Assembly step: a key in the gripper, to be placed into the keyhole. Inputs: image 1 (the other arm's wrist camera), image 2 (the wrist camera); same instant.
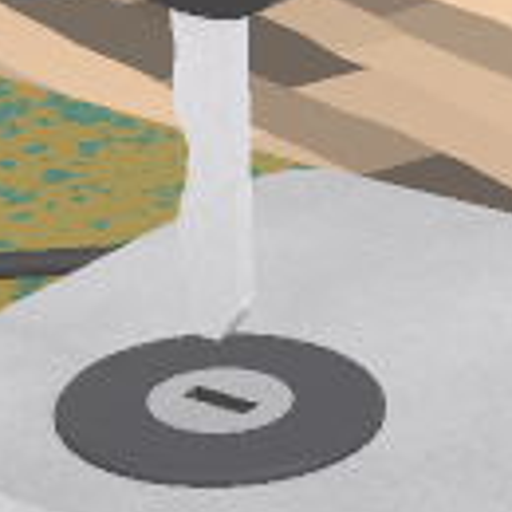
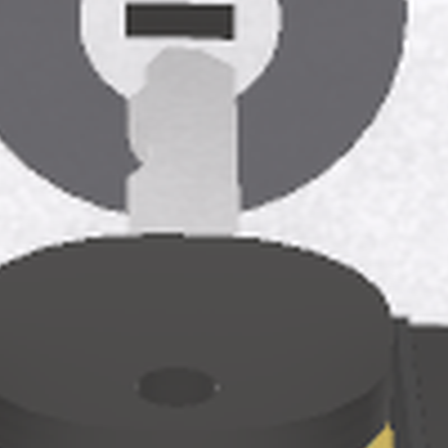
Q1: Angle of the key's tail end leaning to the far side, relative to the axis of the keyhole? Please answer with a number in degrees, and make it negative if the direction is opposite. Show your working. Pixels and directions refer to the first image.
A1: If it were straight, the key would be seen about 65° from end-on
It's seen about 68° from end-on
Its tail end leans 68 - 65 = 3° to the far side, so its tip points to the near side
Answer: 3
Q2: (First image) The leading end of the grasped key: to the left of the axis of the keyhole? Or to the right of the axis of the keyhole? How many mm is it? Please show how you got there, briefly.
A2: Tip at (216, 334), keyhole at (220, 400)
Gap along the axis ≈ 6.3 mm
Pushed straight in, it lands at (219, 400)
Its miss has a component of 0.6 px left
Scale that way ≈ 11.7 px/mm
Offset = 0.6 / 11.7 = 0.1 mm
Answer: Left, 0.1 mm
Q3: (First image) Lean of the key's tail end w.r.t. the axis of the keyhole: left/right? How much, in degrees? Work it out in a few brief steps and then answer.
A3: Tip at (216, 334)
20 mm back along its center line: (209, 104)
If it were straight, that would be at (204, 107)
The difference has a component of 4.7 px right
At about 12.41 px/mm, that's 4.7 / 12.41 = 0.4 mm
Its tail end leans asin(0.4 / 20) = 1° that way, so its tip points left
Answer: Right, 1°
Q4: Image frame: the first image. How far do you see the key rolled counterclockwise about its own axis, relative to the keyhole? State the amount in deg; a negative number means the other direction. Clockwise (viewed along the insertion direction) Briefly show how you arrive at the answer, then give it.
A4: Across its tip, its midline runs from (207, 331) to (225, 336)
Matched to the keyhole, that would run from (207, 331) to (225, 336)
So it's rolled about 0°
Answer: 0
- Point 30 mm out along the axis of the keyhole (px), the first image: (203, 62)
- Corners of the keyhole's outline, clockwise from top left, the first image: (180, 395), (197, 385), (260, 404), (243, 415)
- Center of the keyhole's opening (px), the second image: (179, 20)
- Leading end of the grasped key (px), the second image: (180, 64)
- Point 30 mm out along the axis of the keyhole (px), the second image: (181, 244)
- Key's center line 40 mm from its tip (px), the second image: (176, 369)
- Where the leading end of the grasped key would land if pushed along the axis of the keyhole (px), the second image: (180, 22)
